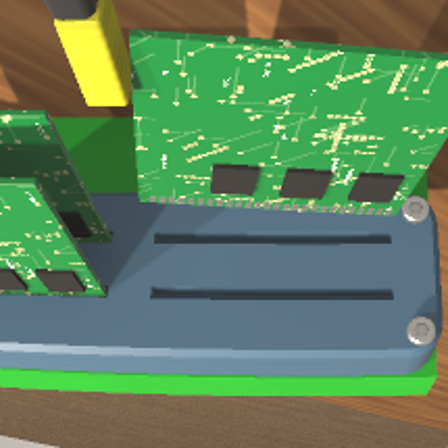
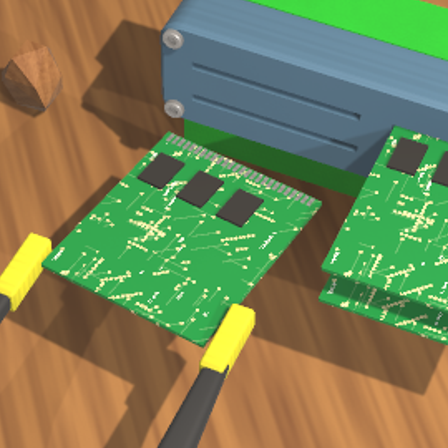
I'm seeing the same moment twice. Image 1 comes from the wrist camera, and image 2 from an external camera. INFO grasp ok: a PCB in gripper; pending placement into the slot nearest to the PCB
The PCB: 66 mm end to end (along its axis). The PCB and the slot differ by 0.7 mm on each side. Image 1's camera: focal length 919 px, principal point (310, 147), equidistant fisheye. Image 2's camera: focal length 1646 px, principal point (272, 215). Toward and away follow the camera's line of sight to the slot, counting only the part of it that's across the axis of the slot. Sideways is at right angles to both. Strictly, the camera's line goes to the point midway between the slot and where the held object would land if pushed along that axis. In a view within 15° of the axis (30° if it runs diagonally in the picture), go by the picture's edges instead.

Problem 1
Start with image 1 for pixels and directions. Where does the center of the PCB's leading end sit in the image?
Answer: (268, 206)
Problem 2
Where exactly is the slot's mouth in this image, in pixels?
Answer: (272, 238)
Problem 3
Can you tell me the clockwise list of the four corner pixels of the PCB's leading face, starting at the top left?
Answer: (143, 195), (391, 209), (391, 216), (142, 202)
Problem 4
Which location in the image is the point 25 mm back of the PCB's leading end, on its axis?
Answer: (282, 158)
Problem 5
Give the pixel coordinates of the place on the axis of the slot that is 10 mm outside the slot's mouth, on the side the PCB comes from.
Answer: (270, 222)
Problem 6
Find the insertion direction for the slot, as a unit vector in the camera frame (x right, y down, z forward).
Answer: [0.00, 0.46, 0.89]
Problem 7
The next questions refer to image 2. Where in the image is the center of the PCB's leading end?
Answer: (244, 167)
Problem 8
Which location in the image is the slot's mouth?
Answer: (273, 122)
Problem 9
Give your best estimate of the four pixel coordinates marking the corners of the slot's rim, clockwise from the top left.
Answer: (191, 93), (357, 146), (356, 152), (192, 100)
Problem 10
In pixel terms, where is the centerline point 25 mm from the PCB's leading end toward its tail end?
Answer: (200, 216)
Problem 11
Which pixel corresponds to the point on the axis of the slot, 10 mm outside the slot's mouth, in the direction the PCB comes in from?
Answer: (261, 143)
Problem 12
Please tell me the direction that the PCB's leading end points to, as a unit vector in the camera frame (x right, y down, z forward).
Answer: [0.51, -0.60, 0.62]
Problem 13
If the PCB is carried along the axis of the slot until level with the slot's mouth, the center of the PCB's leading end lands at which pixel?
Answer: (273, 118)
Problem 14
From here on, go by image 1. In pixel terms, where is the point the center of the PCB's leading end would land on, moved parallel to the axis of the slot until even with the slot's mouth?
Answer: (273, 245)
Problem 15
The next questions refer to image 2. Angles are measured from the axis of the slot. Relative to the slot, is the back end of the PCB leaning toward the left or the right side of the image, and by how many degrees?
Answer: Toward the left side, 9 degrees
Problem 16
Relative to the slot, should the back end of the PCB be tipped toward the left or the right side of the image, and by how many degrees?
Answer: Toward the right side, 9 degrees
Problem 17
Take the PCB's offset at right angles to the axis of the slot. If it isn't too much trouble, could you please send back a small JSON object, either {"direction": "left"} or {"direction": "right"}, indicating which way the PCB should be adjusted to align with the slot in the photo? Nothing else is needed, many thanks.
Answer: {"direction": "right"}
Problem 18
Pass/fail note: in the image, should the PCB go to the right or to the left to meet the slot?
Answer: To the right
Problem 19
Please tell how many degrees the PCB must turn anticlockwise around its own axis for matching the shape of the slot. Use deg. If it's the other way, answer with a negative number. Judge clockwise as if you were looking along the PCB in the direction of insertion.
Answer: 0
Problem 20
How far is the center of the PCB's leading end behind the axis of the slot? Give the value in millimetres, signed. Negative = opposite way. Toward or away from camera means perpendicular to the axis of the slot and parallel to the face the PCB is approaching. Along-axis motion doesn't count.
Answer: -1.6
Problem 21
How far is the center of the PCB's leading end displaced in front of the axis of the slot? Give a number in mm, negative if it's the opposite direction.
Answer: 1.6
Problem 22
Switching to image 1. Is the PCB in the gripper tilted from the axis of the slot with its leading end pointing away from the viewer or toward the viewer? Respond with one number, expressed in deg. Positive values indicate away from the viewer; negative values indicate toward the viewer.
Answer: 4
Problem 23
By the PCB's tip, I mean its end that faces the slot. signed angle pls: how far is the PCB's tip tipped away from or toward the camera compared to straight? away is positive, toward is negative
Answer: +4°
